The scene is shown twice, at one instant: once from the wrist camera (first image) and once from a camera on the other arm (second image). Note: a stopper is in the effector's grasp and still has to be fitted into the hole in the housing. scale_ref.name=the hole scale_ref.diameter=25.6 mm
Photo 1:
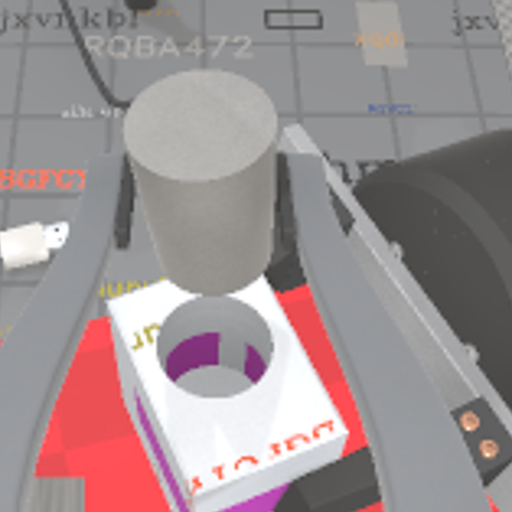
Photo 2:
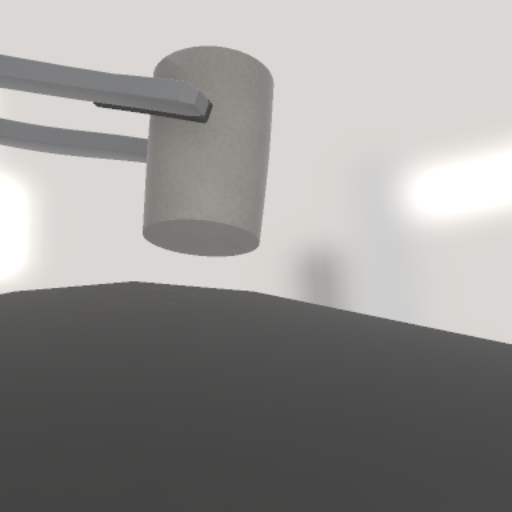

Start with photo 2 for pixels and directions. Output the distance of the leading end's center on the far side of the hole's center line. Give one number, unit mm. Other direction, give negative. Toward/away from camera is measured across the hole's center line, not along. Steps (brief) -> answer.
Photo 2: leading end at (200, 239), hole at (164, 383)
Photo 1: leading end at (214, 249), hole at (214, 345)
Let g be the gap along the axis, d the offset away from photo 2's camera, and s the offset to the right in photo 2
s ≈ 6.8 mm
In photo 2 it looks 27.6 mm out along the axis: 1.0 g + 0.01 d = 27.6
In photo 1 it looks -0.3 mm across the axis (right is positive): -0.91 d - 0.41 s = -0.3
Solving: g = 27.6 mm, d = -2.7 mm
So: -2.7

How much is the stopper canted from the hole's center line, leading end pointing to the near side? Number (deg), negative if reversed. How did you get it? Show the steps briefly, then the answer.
If it were straight, the stopper would be seen about 105° from end-on
It's seen about 108° from end-on
Its back end leans 108 - 105 = 3° to the far side, so its leading end points to the near side
So: 3

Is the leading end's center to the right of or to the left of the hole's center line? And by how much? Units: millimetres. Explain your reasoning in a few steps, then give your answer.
Leading end at (200, 239), hole at (164, 383)
Gap along the axis ≈ 27.6 mm
Pushed straight in, it lands at (200, 384)
Its miss has a component of 36.3 px right
Scale that way ≈ 5.3 px/mm
Offset = 36.3 / 5.3 = 6.8 mm
So: 6.8 mm right

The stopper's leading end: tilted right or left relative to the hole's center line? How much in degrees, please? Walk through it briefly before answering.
Leading end at (200, 239)
30 mm back along its center line: (211, 107)
If it were straight, that would be at (197, 103)
The difference has a component of 14.0 px right
At about 4.67 px/mm, that's 14.0 / 4.67 = 3.0 mm
Its back end leans asin(3.0 / 30) = 6° that way, so its leading end points left
So: 6° left
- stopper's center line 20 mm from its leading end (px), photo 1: (206, 184)
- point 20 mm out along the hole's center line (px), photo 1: (215, 300)
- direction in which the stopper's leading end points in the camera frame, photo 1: [0.08, 0.67, 0.74]
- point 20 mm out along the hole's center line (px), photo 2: (165, 281)
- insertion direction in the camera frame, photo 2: [-0.02, 0.98, -0.21]
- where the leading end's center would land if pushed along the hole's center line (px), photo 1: (213, 315)

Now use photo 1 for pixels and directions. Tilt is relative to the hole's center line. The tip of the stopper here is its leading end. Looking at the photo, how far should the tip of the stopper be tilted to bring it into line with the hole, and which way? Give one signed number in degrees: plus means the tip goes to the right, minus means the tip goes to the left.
-4°

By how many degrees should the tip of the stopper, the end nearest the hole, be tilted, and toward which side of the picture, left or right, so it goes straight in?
4° to the left
